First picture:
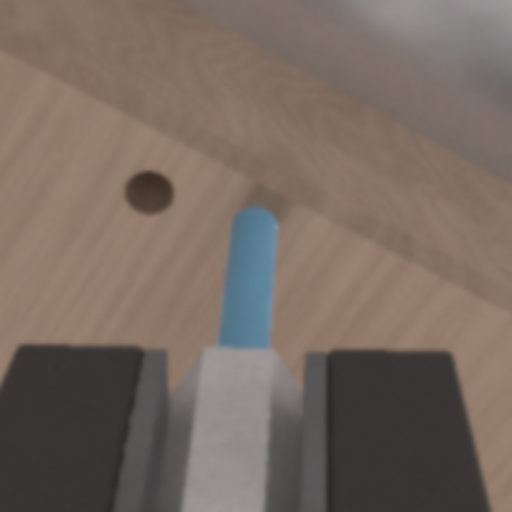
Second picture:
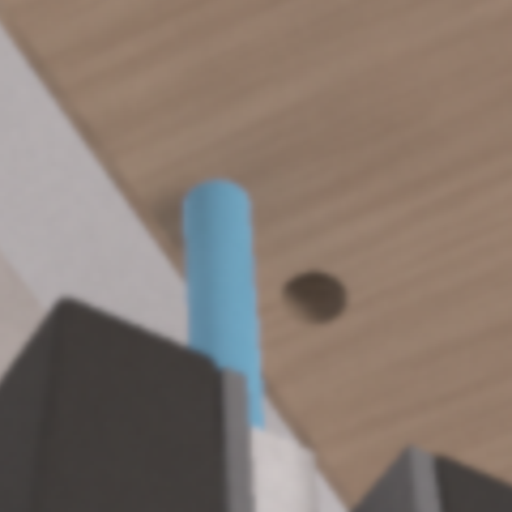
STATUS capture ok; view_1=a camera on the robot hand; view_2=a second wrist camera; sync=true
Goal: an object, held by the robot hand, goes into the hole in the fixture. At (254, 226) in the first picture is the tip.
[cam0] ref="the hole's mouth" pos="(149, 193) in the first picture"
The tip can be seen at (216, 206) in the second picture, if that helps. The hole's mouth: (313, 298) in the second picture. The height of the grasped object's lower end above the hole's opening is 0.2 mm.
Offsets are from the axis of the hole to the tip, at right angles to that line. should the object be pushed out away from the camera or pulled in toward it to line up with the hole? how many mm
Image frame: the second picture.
pushed out away from the camera, 7.9 mm
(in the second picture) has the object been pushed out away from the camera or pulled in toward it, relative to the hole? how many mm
pulled in toward the camera, 7.9 mm
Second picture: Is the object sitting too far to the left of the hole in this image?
Yes
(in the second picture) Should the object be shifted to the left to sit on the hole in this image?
No
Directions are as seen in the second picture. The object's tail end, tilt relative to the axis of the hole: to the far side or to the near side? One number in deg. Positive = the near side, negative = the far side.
-1
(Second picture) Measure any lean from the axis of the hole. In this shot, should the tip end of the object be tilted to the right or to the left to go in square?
It should be tilted to the right.
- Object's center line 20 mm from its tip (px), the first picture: (242, 357)
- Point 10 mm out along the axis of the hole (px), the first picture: (140, 252)
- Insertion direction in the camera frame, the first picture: [-0.07, -0.44, 0.89]
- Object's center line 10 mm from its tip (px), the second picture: (221, 309)
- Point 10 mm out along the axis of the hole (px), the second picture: (318, 401)
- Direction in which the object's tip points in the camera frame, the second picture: [-0.05, -0.58, 0.81]
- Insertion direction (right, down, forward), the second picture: [-0.01, -0.57, 0.82]
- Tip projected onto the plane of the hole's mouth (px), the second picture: (216, 204)
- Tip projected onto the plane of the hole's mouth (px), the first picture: (254, 225)
